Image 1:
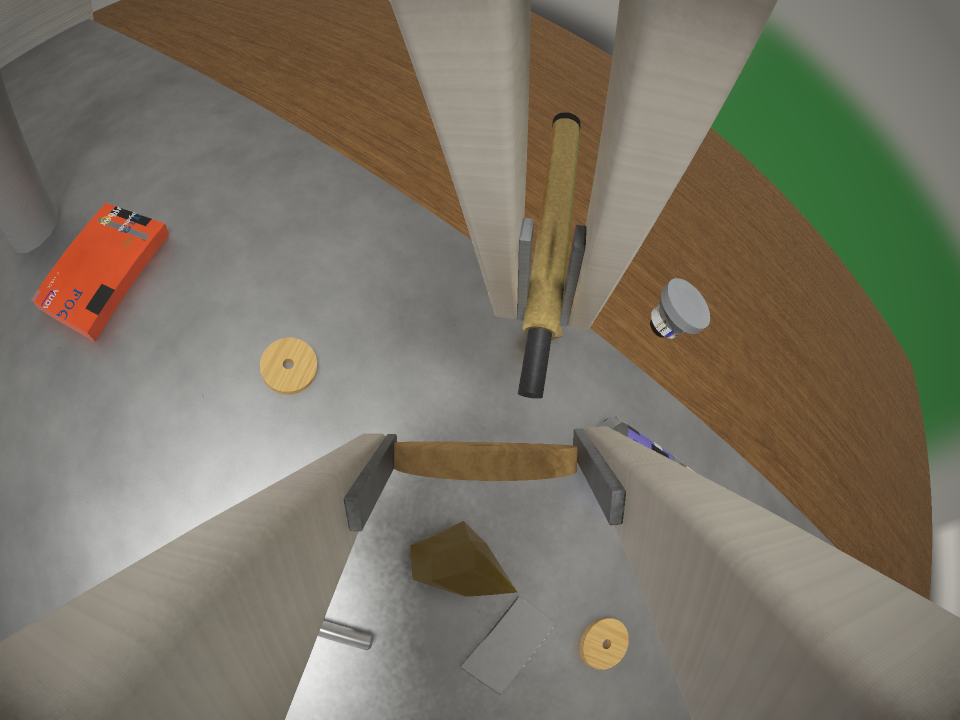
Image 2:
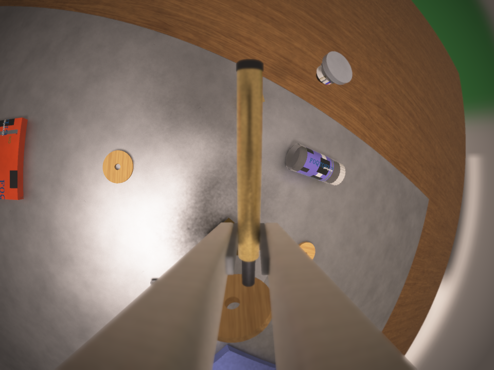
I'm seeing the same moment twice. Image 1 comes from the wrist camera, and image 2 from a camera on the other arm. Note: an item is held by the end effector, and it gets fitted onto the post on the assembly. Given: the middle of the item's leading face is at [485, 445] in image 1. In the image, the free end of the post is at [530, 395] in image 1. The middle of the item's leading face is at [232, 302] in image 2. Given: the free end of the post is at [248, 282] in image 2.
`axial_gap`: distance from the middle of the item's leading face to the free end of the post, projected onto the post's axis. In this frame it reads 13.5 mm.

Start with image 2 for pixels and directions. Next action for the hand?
Tilt the item's back end 9 deg left and 7 deg to the near side, pivoting on its leading end. Move the item 8.1 mm right and 1.3 mm to the far side. Then push it straight on.
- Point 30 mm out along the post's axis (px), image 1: [507, 522]
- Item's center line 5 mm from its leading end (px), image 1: [485, 467]
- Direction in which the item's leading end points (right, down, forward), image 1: [0.02, -0.99, 0.16]
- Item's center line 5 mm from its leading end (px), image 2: [234, 307]
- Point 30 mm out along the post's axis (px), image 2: [247, 319]
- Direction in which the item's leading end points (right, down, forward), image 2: [-0.15, -0.90, -0.41]
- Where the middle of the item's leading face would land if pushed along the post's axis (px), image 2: [231, 284]
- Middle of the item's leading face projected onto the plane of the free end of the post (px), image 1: [496, 388]
